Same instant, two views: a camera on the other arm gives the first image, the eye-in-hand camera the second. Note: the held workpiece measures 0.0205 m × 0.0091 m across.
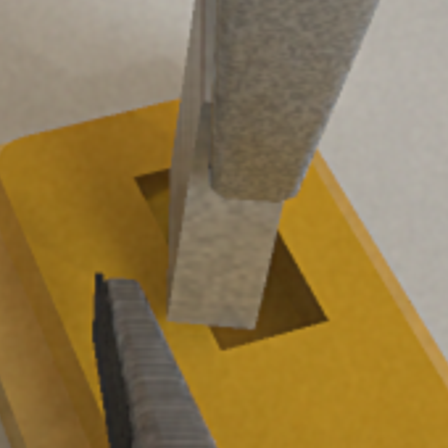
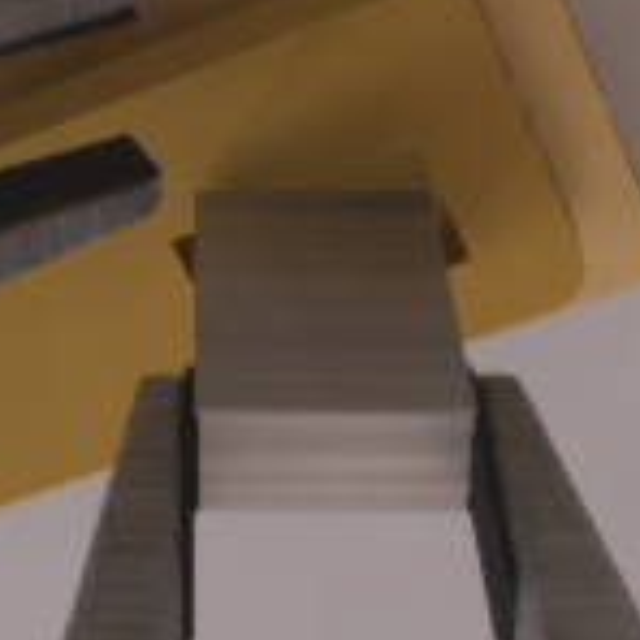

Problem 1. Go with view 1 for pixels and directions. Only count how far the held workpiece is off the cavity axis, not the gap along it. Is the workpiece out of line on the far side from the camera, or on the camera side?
On the camera side, 1.2 mm.

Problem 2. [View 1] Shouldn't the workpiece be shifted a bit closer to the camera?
No

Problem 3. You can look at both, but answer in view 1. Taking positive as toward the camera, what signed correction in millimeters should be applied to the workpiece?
-1.2 mm

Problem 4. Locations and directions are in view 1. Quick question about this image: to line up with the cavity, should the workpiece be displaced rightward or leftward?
It should be displaced rightward.

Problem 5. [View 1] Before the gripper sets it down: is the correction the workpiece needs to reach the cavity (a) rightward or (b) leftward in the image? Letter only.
a

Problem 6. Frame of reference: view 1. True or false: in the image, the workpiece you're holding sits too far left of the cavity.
True

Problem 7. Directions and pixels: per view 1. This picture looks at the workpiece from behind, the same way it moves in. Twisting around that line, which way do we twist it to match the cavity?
Counterclockwise.

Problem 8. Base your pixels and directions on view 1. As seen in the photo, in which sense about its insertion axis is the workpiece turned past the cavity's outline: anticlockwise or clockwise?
clockwise

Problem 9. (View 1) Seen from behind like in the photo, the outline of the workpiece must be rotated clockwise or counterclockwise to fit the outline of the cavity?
counterclockwise
